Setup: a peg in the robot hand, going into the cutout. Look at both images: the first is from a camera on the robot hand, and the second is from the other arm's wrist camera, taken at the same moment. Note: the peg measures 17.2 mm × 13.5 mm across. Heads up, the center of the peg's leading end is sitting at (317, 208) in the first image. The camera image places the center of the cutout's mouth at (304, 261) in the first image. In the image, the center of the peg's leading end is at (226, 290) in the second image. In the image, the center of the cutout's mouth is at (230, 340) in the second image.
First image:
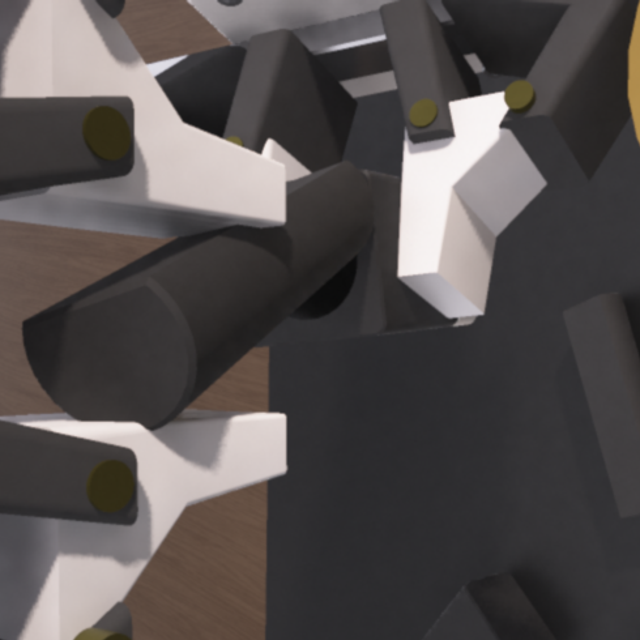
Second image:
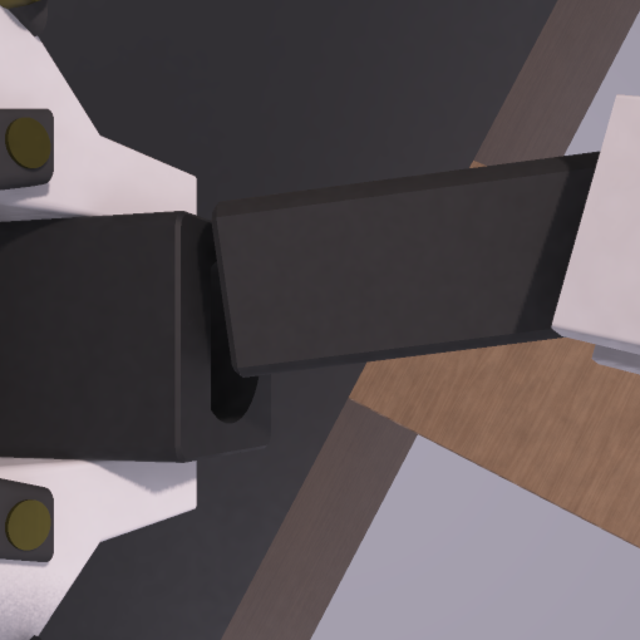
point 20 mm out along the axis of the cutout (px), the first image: (229, 258)
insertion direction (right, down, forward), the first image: [0.38, -0.10, 0.92]
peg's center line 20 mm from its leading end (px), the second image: (430, 264)
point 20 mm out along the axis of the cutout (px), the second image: (417, 338)
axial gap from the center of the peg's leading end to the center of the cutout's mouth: 2.6 mm
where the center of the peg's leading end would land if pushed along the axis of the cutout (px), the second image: (202, 291)
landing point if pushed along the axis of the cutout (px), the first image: (326, 209)

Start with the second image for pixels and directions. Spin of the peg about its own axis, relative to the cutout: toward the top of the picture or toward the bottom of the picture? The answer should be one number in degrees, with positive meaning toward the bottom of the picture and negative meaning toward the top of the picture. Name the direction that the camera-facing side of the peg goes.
+10.0

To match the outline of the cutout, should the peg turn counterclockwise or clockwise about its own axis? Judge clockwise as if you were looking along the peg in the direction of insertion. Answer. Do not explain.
clockwise

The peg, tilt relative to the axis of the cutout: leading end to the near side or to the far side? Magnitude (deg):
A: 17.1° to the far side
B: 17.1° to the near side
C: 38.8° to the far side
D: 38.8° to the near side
B

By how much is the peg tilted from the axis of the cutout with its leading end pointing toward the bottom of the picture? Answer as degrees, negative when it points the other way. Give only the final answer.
+5.9

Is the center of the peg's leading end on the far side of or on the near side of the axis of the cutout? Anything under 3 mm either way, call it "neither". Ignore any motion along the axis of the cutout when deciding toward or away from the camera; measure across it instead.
near side

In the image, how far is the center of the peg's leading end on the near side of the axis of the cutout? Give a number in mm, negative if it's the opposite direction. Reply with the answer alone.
+6.7

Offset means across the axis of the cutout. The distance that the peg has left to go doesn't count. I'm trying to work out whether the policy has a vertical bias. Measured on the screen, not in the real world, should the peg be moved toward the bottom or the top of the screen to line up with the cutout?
Bottom

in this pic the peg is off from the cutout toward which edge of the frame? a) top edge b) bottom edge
a

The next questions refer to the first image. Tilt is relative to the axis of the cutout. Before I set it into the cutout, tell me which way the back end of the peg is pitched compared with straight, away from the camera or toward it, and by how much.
Toward the camera by 10.5°

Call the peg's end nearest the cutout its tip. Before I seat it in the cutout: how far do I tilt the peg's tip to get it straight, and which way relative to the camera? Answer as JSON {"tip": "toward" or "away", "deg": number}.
{"tip": "toward", "deg": 10.5}

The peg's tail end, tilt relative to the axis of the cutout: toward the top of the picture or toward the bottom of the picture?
down

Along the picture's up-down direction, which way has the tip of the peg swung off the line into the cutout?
Upward
